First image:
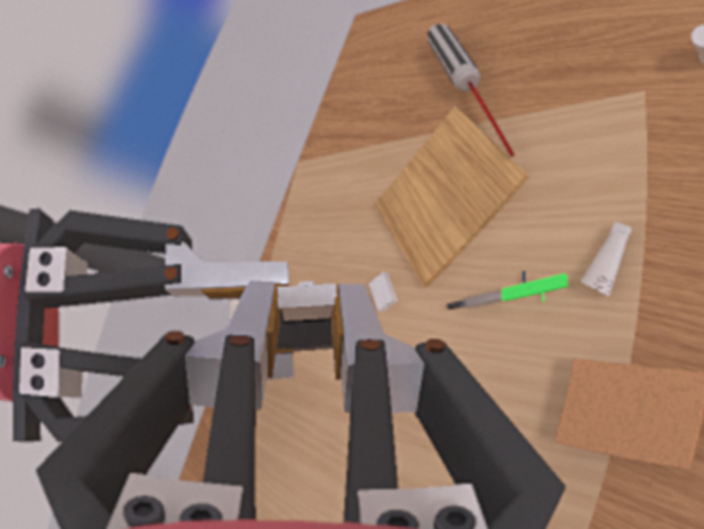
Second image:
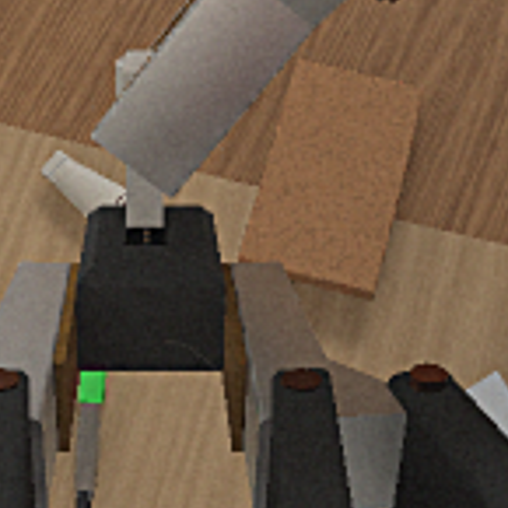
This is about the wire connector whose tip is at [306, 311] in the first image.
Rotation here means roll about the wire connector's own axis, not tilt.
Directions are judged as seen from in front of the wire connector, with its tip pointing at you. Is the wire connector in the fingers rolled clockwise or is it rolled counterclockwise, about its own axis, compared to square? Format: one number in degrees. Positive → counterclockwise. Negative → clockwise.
-5.5
